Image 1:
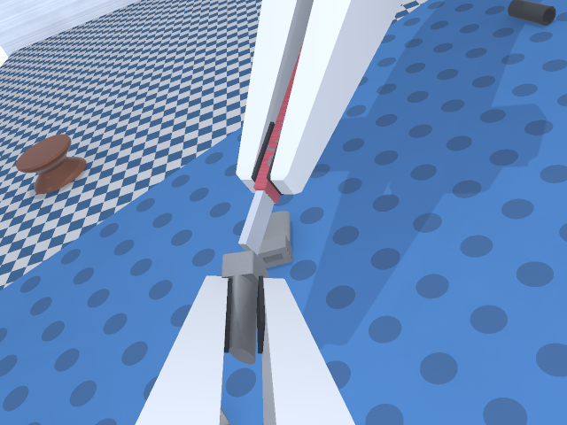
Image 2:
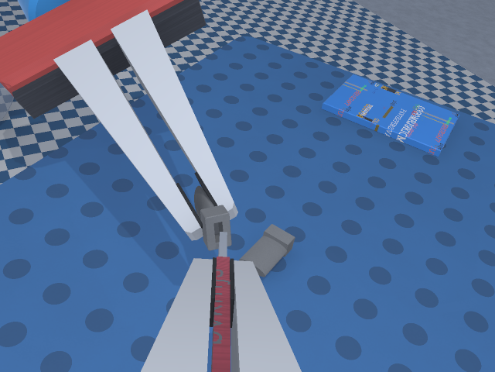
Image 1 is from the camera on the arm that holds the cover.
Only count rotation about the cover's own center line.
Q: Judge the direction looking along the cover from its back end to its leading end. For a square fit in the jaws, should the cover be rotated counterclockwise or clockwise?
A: Clockwise

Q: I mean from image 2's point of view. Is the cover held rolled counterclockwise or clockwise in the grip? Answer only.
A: Clockwise

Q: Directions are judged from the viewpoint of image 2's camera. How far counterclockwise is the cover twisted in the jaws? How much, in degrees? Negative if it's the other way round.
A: -21

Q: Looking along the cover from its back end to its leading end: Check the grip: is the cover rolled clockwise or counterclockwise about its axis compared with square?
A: Counterclockwise
